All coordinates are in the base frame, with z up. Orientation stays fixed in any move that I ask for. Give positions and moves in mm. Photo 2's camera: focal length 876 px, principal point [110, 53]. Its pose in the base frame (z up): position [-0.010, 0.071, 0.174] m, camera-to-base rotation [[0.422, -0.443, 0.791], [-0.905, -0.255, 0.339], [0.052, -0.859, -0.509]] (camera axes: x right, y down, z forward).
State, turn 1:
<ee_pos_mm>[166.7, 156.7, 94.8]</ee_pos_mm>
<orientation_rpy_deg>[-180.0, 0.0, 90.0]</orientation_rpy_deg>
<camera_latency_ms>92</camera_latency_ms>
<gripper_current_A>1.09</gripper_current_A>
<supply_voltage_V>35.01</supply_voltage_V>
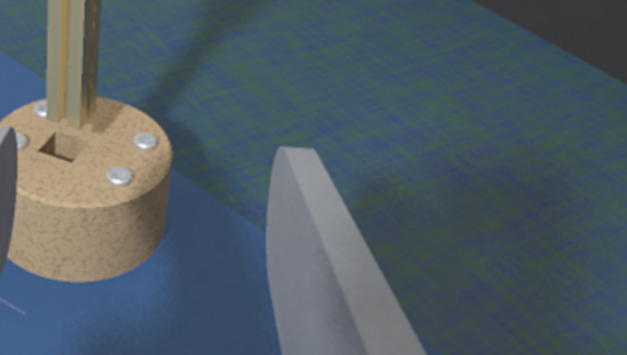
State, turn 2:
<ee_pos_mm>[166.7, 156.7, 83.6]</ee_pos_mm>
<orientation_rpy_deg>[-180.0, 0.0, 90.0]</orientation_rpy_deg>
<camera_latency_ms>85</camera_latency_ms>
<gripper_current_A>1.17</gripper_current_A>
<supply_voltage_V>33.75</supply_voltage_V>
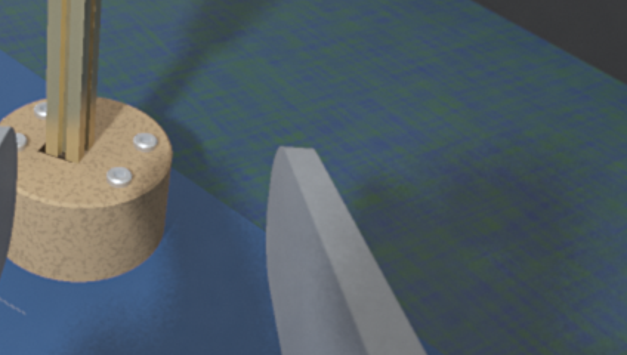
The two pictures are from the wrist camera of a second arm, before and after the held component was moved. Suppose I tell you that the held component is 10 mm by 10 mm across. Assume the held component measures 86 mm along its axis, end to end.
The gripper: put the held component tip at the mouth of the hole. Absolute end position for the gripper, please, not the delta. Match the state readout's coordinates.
[166.9, 158.7, 83.4]
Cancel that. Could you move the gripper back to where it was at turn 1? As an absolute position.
[166.7, 156.7, 94.8]
